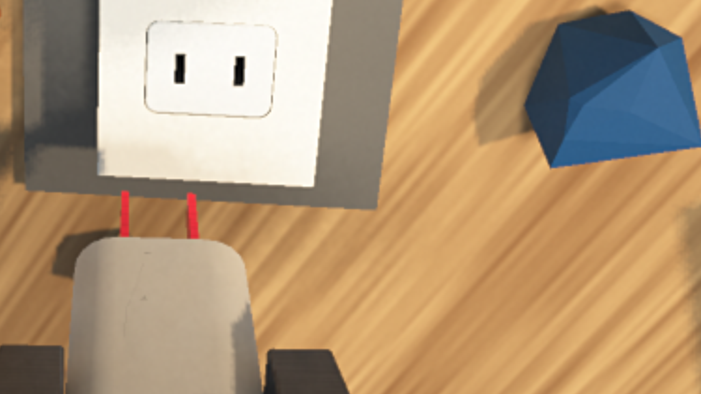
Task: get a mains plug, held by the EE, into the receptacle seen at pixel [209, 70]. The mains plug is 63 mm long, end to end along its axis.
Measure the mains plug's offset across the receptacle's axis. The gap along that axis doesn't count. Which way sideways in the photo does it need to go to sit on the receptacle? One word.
right
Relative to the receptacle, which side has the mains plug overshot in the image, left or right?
Left
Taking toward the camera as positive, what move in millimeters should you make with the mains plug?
15.1 mm
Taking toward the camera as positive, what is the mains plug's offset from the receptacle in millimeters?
-15.1 mm
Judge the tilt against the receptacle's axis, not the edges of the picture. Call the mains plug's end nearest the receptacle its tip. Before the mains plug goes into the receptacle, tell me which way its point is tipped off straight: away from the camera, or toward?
Toward
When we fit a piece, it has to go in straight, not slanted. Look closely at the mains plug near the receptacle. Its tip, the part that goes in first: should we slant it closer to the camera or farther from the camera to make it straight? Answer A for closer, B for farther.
B
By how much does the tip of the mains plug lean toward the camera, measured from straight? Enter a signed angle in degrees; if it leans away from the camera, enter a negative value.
4°
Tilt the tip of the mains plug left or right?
Right
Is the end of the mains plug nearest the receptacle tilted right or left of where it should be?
left
